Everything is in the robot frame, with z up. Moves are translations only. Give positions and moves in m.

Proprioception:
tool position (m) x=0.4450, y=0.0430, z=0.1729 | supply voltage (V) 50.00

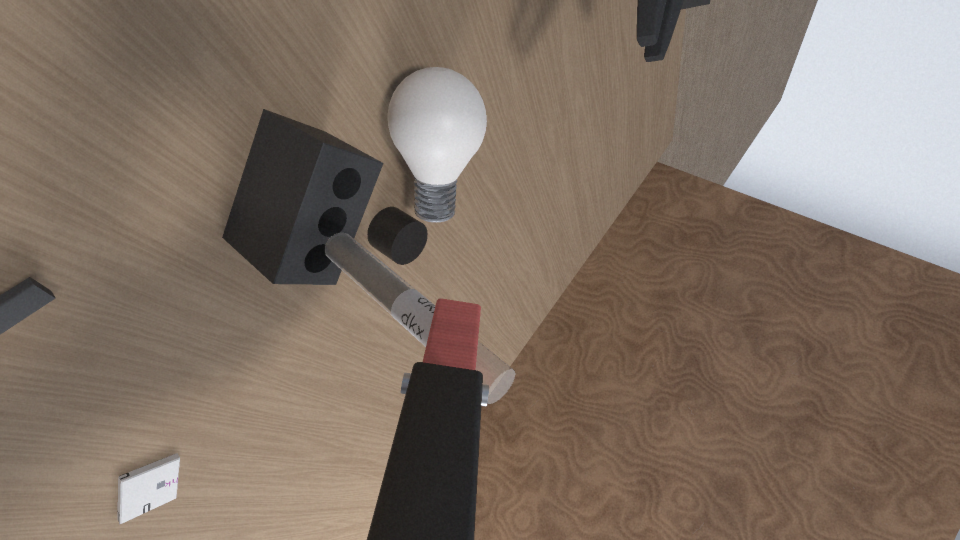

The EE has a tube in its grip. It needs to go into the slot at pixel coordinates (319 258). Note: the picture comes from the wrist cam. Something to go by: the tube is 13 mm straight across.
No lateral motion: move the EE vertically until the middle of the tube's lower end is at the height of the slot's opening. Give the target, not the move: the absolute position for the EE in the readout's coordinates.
x=0.4450, y=0.0430, z=0.1627
